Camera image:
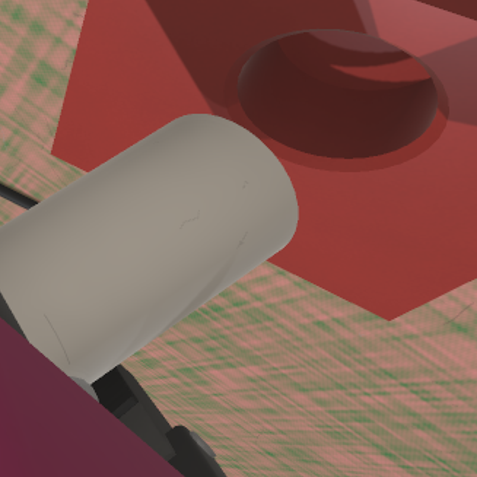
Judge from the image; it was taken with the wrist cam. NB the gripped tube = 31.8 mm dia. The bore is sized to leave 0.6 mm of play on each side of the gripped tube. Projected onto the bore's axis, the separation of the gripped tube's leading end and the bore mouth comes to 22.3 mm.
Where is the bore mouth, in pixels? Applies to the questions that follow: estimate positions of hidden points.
[324, 106]

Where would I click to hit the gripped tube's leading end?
[219, 187]

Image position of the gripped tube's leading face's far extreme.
[194, 230]

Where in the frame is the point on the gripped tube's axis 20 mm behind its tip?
[142, 237]

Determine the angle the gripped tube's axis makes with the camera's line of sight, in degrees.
51.9

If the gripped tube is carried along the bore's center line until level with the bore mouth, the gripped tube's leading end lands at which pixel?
[264, 107]

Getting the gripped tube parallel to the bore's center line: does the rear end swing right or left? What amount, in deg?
21.2° right

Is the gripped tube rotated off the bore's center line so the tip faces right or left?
Right

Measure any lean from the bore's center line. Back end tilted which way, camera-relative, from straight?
Toward the camera.

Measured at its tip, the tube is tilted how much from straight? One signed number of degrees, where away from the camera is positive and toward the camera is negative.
+6.6°

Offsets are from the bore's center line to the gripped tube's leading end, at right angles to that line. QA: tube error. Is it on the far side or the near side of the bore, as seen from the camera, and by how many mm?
Far side, 5.2 mm
